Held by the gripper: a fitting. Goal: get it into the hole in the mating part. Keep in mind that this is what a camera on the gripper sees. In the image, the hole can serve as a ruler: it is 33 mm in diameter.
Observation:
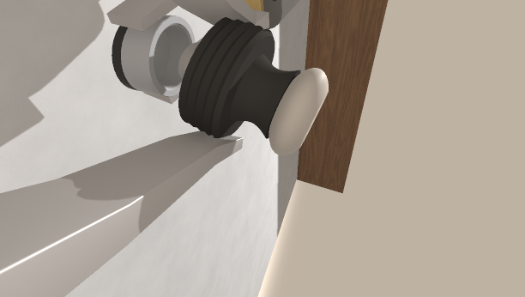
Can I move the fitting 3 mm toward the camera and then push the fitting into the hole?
No. Tilt the fitting's rear end 15° up in the image and 3° toward the camera, pivoting on its leading end. Then make that move, and guide it straight in.
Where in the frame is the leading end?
(189,60)
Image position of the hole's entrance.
(175,57)
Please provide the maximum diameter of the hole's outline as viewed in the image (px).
64 px
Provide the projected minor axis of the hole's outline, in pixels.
37 px
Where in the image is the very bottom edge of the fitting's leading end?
(183,76)
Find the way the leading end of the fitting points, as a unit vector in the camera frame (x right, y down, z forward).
[-0.85, -0.43, 0.32]
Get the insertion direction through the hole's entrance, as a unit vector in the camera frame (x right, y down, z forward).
[-0.90, -0.18, 0.40]
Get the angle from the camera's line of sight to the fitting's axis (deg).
62°
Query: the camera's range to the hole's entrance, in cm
15.3 cm
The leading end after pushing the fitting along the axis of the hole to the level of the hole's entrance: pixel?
(178,58)
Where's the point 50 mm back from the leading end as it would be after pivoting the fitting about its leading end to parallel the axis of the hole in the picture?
(283,74)
